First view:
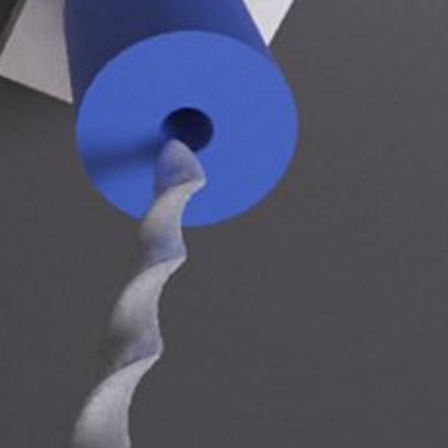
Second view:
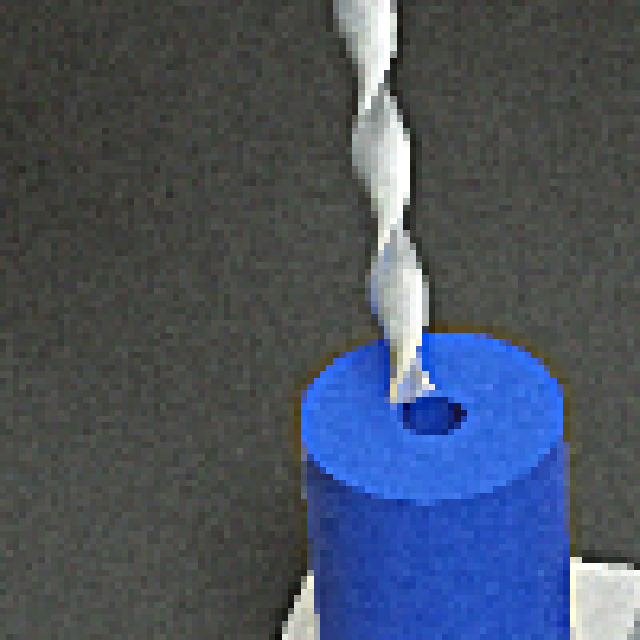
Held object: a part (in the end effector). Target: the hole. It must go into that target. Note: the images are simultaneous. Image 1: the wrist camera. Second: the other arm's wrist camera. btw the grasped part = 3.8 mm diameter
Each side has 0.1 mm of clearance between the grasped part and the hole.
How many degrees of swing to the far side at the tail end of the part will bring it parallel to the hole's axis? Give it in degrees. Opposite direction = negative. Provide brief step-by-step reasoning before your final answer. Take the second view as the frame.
If it were straight, the part would be seen about 49° from end-on
It's seen about 66° from end-on
Its tail end leans 66 - 49 = 17° to the far side, so its leading end points to the near side
Final answer: -17
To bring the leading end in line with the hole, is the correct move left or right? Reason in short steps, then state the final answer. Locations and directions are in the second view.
Leading end at (408, 394), hole at (432, 414)
Gap along the axis ≈ 1.7 mm
Pushed straight in, it lands at (409, 414)
Its miss has a component of 22.6 px left
Scale that way ≈ 15.63 px/mm
Offset = 22.6 / 15.63 = 1.4 mm
Final answer: Right
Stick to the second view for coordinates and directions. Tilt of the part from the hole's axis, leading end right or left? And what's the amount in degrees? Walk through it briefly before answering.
Leading end at (408, 394)
20 mm back along its center line: (374, 106)
If it were straight, that would be at (393, 150)
The difference has a component of 16.4 px left
At about 16.28 px/mm, that's 16.4 / 16.28 = 1.0 mm
Its tail end leans asin(1.0 / 20) = 3° that way, so its leading end points right
Final answer: 3° right
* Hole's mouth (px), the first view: (186, 131)
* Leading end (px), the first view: (184, 159)
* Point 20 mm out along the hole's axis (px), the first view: (236, 295)
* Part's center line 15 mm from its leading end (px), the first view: (149, 278)
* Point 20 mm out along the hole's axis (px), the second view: (418, 172)
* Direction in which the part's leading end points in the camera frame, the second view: [0.03, 0.91, 0.41]
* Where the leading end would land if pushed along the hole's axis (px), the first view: (181, 147)
